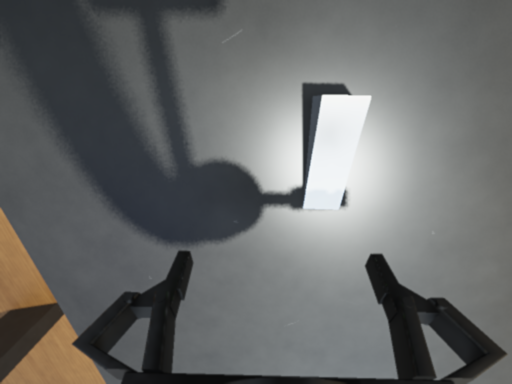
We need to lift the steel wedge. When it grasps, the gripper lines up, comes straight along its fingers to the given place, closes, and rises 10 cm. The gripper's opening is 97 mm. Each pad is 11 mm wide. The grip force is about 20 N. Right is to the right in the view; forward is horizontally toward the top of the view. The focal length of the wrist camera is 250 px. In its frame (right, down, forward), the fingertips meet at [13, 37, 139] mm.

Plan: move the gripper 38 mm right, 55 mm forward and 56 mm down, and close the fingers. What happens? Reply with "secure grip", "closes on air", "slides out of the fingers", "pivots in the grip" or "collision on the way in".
secure grip

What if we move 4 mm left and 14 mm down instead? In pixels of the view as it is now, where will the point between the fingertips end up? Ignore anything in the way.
[270, 244]

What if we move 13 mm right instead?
[302, 258]

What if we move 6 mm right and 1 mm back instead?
[288, 259]

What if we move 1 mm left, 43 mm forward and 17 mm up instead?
[281, 196]

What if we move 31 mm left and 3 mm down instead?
[223, 253]

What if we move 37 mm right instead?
[345, 259]

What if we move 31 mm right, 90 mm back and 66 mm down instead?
[304, 299]

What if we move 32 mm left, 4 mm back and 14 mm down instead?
[225, 250]
